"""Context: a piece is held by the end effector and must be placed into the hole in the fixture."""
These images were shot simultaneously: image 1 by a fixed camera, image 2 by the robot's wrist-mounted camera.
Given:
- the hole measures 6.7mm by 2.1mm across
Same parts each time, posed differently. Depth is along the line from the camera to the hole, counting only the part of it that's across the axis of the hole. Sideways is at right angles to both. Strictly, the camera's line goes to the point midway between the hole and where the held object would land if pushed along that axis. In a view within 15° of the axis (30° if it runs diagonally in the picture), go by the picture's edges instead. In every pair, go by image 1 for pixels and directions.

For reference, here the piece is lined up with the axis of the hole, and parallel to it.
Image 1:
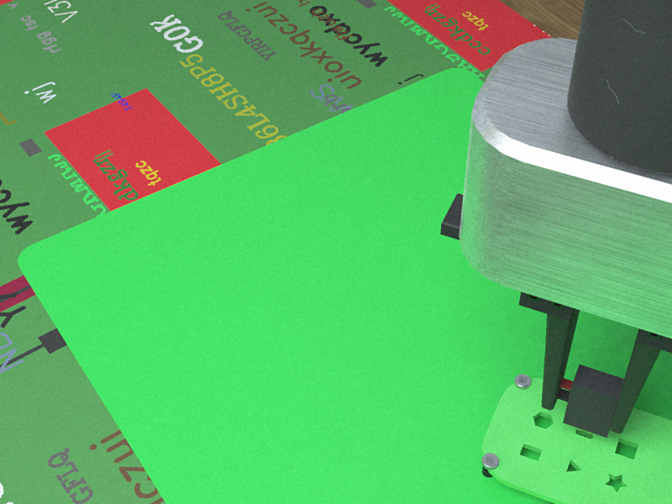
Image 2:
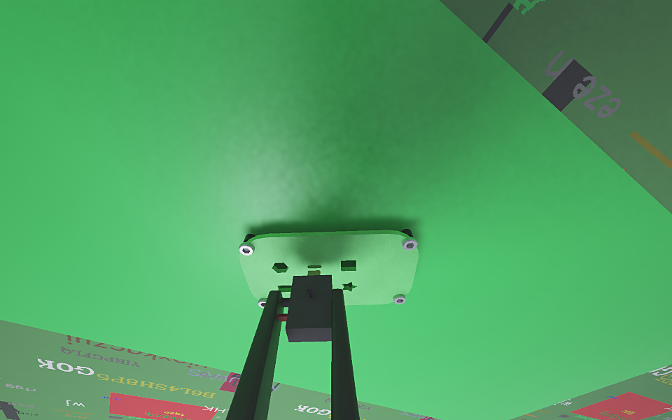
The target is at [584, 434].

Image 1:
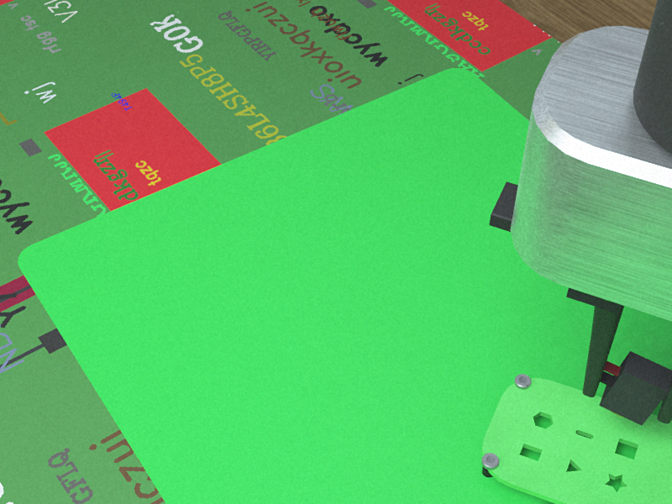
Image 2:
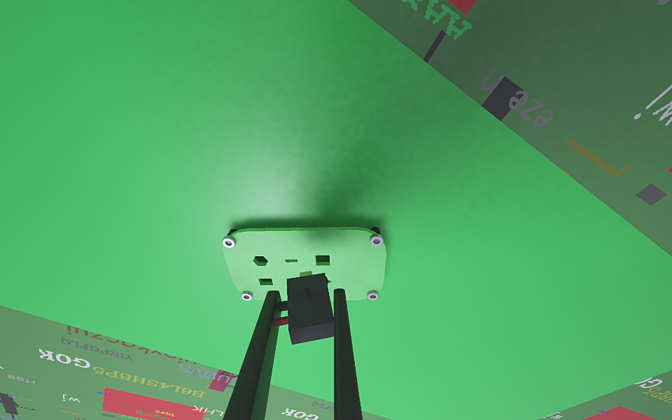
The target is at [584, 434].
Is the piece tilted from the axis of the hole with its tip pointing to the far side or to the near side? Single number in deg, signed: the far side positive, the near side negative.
1.6
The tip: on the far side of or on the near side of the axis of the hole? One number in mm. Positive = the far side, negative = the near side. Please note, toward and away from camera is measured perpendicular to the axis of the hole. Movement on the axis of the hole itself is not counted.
4
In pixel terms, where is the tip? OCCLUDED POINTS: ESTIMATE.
[617, 414]
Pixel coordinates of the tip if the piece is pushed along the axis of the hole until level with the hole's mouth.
[611, 433]
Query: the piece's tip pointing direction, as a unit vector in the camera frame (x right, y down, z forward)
[-0.17, 0.60, 0.78]

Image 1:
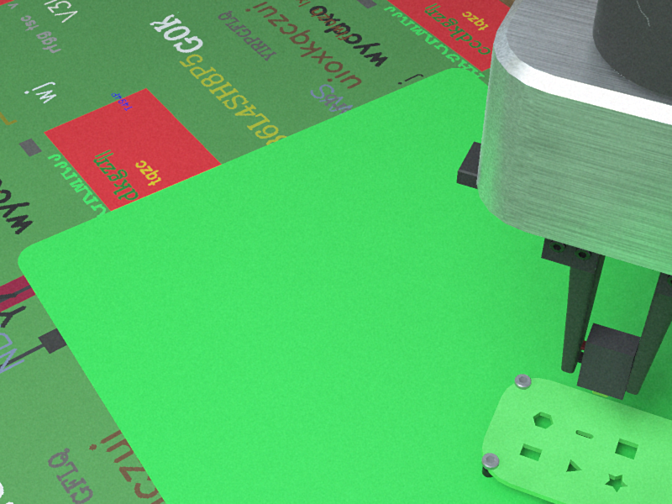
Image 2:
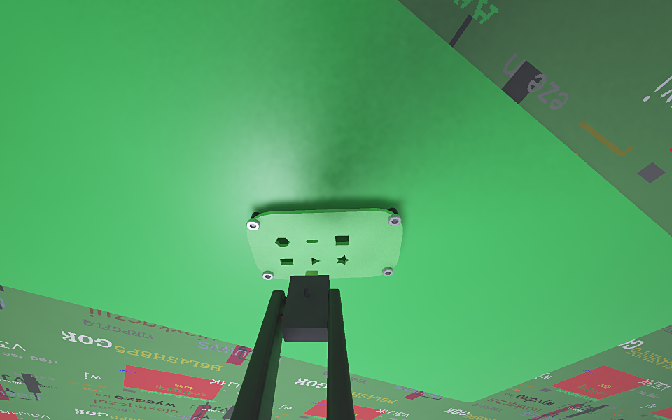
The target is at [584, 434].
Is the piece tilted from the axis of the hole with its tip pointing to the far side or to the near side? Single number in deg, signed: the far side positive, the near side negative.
-1.6
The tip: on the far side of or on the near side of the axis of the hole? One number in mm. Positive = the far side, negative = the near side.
3
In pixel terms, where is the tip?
[600, 394]
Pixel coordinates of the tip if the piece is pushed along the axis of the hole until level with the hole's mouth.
[590, 430]
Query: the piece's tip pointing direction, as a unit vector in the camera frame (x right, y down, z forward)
[0.01, 0.71, 0.71]

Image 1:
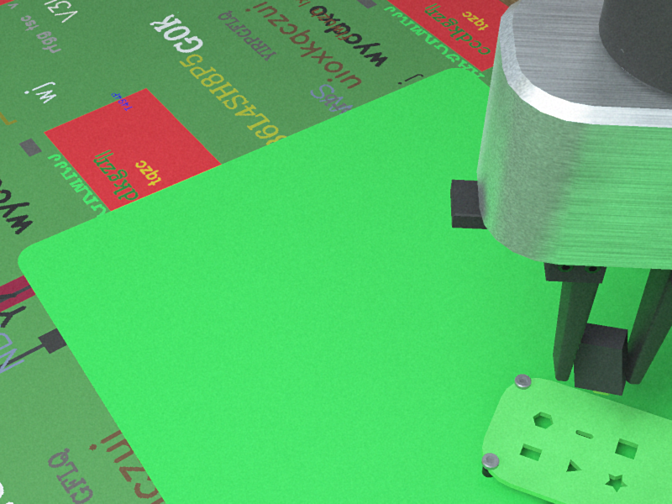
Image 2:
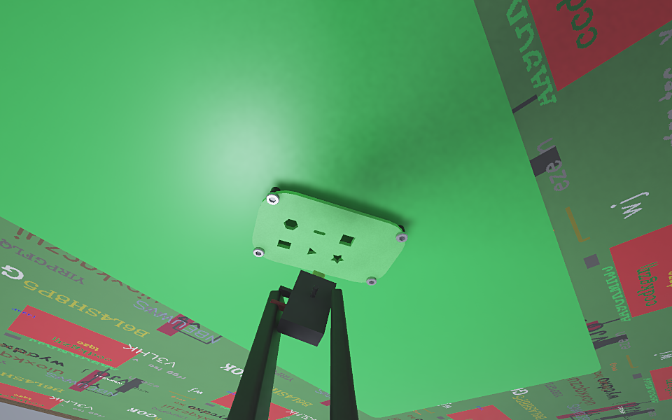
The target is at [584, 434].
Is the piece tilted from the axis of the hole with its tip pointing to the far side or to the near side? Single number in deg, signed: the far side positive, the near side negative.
-0.7
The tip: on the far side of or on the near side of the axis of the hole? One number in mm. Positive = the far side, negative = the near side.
0
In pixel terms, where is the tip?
[601, 392]
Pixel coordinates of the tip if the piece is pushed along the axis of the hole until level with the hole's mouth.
[589, 436]
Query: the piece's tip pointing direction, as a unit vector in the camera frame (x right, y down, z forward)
[0.17, 0.72, 0.67]
